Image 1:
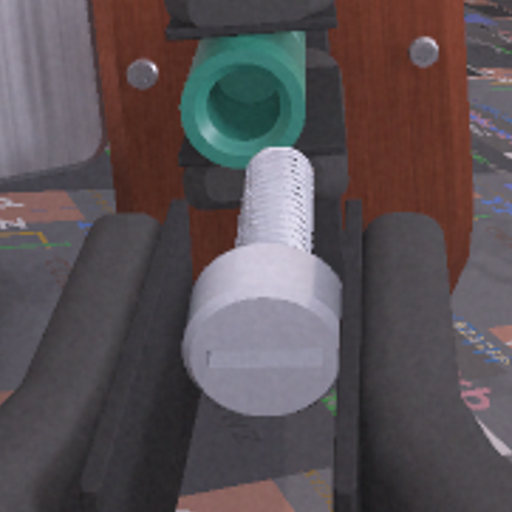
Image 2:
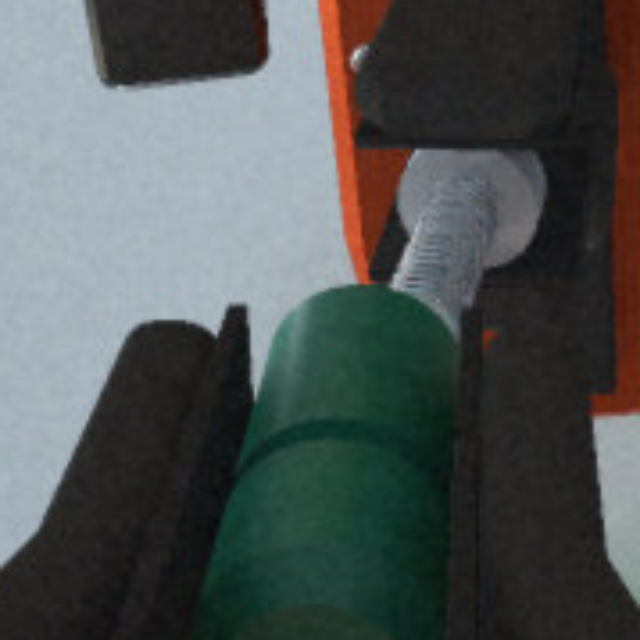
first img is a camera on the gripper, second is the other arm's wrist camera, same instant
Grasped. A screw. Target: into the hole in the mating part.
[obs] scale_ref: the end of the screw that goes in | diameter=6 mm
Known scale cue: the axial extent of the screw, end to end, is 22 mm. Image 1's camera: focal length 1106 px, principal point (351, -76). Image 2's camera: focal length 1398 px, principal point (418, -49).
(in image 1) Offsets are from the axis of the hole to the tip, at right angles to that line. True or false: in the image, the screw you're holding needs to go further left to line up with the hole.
True
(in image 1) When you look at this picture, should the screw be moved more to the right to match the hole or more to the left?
left
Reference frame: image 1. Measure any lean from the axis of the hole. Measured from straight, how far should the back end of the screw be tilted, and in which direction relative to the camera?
11°, toward the camera
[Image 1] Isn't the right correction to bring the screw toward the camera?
Yes
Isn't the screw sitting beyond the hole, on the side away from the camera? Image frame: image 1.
Yes
